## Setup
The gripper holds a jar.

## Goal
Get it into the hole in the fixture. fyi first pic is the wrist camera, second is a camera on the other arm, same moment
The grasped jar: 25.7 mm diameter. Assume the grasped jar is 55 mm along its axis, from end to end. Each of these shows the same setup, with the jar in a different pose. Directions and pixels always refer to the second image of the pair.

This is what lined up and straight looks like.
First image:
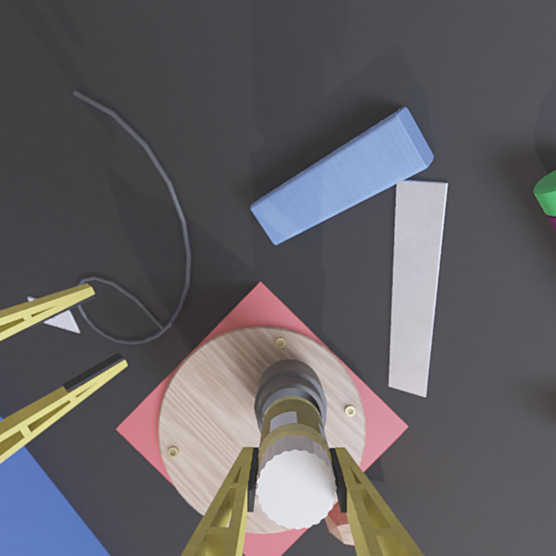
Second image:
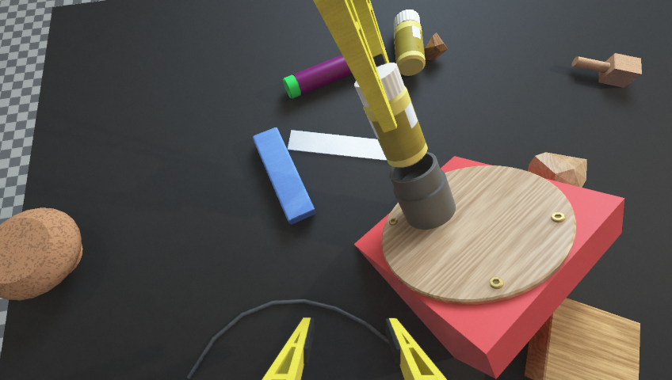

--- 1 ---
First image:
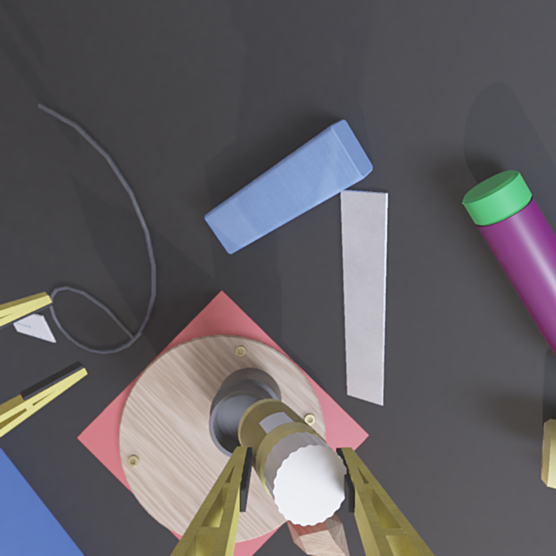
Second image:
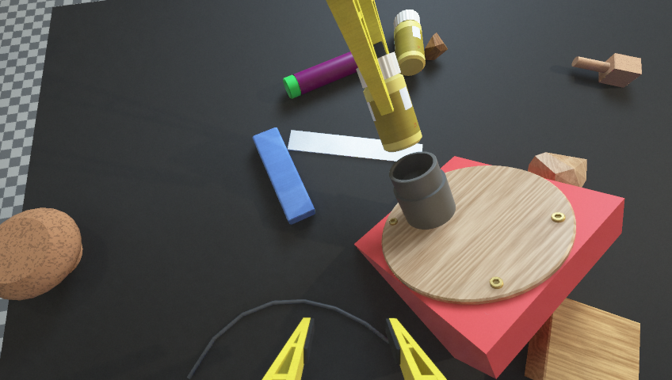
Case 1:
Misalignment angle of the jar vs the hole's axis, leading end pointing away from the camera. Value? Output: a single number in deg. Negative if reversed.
-16
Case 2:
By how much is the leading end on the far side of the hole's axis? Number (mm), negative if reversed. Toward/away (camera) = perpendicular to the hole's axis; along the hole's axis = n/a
11.3
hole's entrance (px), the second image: [411, 166]
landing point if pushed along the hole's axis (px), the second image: [408, 157]

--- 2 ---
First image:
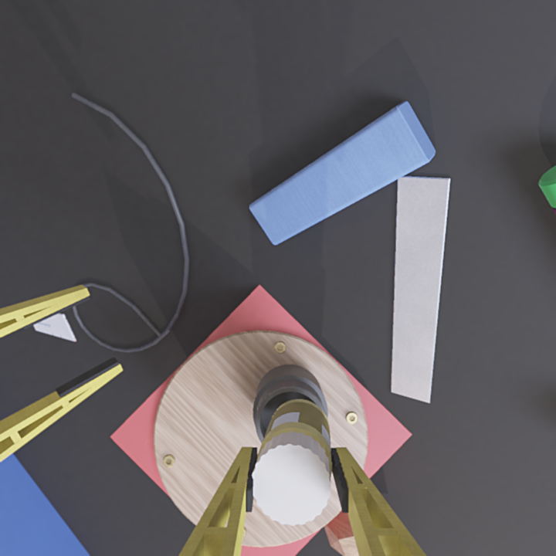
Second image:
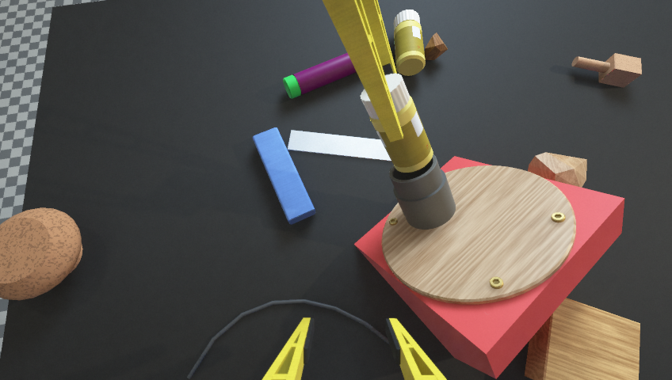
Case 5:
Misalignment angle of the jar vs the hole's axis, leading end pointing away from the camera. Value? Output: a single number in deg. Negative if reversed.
5
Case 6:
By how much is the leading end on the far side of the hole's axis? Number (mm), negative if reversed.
3.3
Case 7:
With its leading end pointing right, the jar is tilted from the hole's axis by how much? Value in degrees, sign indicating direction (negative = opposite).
2
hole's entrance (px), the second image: [411, 166]
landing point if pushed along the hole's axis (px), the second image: [414, 162]

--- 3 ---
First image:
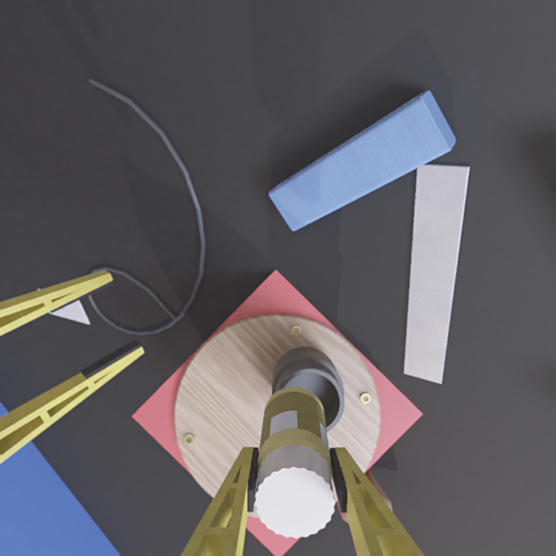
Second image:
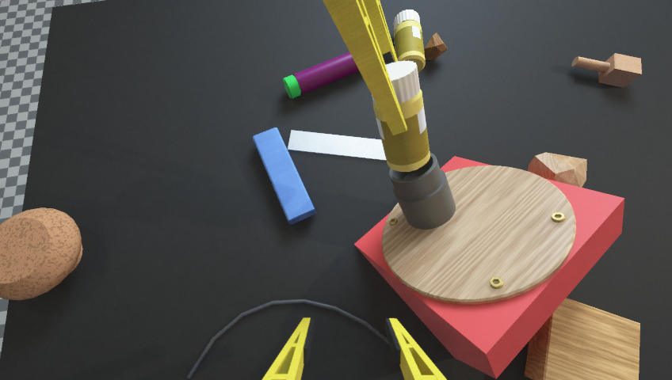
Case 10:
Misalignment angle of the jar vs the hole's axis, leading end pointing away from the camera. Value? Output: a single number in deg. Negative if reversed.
4
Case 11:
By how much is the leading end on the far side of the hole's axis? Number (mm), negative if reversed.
-7.7
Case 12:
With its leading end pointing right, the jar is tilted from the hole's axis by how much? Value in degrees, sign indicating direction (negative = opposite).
-9
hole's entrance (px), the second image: [411, 166]
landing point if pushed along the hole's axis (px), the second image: [413, 172]

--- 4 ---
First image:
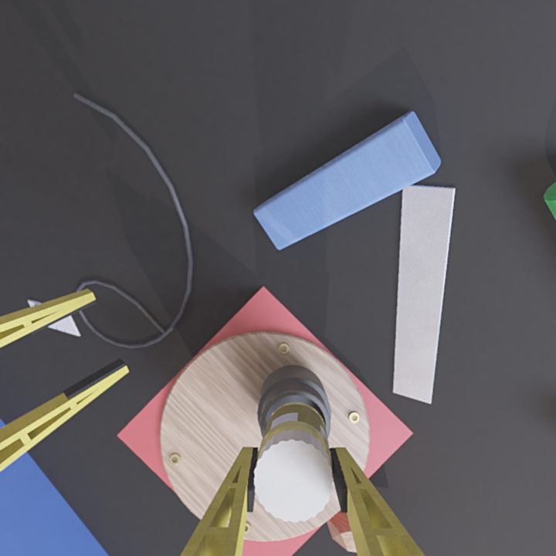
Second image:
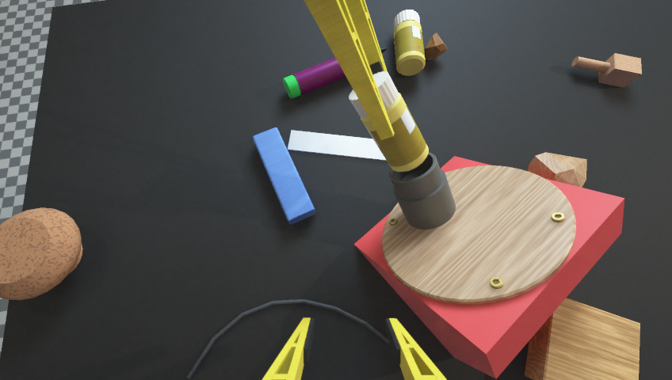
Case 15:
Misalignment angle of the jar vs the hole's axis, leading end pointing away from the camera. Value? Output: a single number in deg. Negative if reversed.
2
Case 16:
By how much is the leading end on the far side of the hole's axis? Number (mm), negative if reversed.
0.0
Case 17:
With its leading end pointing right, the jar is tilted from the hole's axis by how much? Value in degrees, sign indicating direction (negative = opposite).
6
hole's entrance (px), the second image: [411, 166]
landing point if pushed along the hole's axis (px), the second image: [412, 165]
